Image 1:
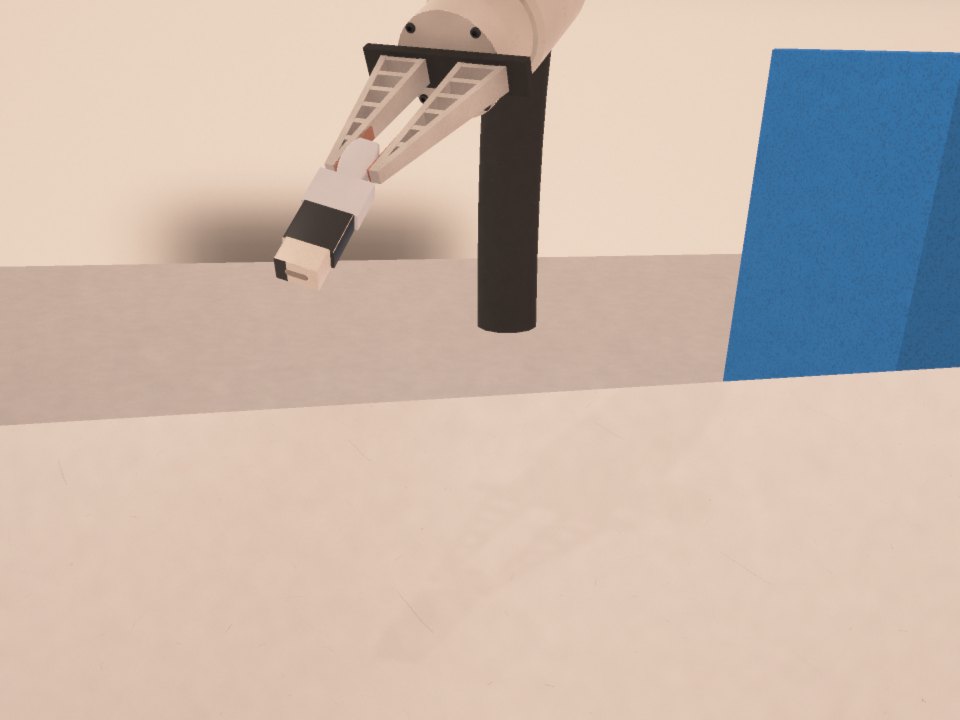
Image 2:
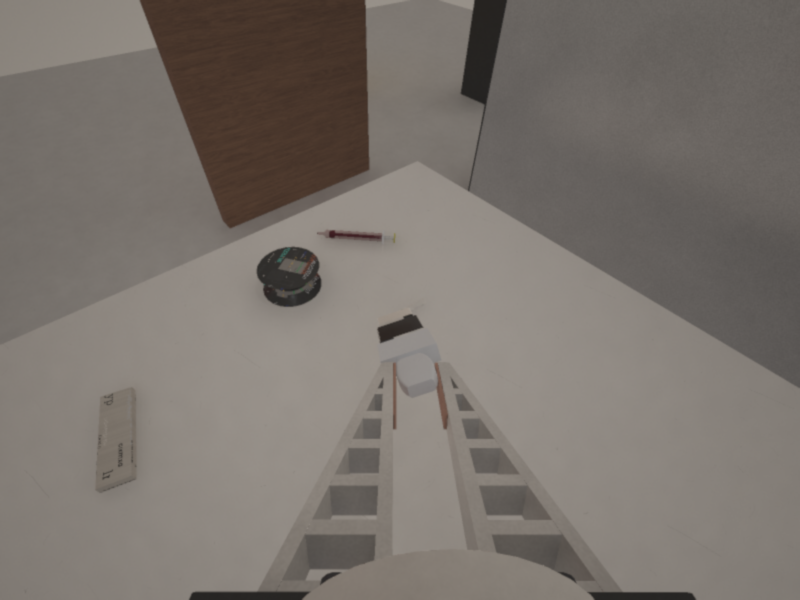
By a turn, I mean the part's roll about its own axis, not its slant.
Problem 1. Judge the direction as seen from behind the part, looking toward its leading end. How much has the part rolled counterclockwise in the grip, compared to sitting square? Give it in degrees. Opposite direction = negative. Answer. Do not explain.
+17

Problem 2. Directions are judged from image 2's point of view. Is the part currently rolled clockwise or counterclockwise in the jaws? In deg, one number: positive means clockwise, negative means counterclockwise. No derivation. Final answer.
-17
